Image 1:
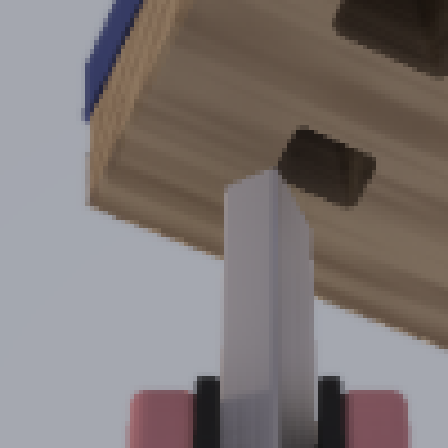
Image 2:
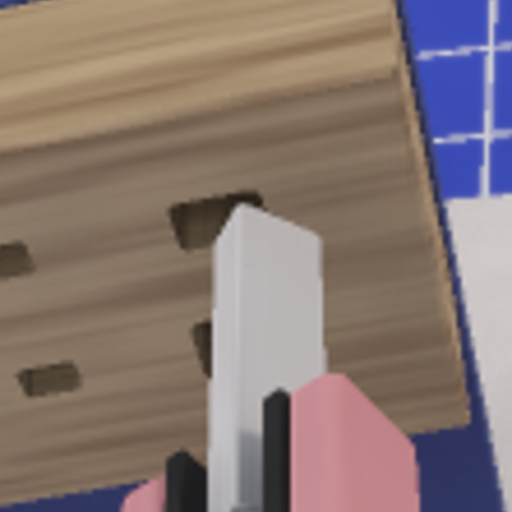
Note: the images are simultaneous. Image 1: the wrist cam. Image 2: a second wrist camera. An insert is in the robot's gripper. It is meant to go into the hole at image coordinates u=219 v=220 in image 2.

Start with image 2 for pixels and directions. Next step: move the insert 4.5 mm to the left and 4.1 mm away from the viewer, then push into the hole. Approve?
Not yet. Tilt the insert's tail end 8° away from the viewer, pivoting on its tip. Roll it 39° anticlockwise, as seen from its tail end. Then make that move, and slide it straight in.
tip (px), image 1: [268, 210]
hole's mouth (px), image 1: [325, 168]
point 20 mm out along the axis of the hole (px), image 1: [343, 265]
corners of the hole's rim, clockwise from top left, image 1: [298, 124], [381, 160], [352, 211], [270, 176]
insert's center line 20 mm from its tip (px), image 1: [268, 339]
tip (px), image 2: [267, 240]
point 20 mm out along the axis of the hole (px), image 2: [224, 368]
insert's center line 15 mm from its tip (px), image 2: [267, 338]
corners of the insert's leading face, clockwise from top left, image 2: [239, 199], [323, 235], [295, 280], [212, 246]
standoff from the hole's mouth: 7.6 mm
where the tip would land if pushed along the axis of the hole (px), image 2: [264, 186]
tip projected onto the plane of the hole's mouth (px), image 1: [264, 175]
